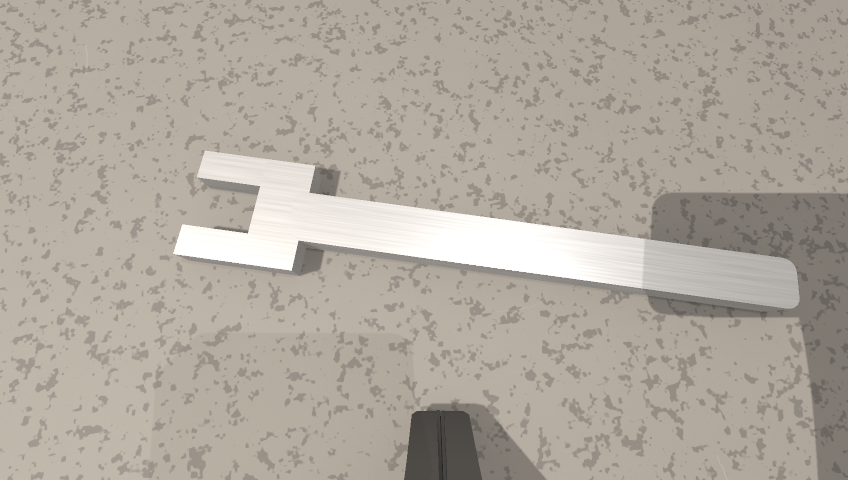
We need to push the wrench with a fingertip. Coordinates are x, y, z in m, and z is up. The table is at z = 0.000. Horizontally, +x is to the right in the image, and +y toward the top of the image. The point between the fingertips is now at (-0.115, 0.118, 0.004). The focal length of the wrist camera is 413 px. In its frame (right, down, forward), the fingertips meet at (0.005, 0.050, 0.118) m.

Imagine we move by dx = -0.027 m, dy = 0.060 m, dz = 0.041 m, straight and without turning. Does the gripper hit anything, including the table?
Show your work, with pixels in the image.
Path of the gripper's tip: (439, 415) to (330, 157)
Height above the table: 0.004 m to 0.045 m
Nothing is in the way.
Answer: No

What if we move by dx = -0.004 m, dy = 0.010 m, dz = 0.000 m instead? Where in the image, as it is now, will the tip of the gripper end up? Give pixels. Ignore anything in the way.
(426, 377)
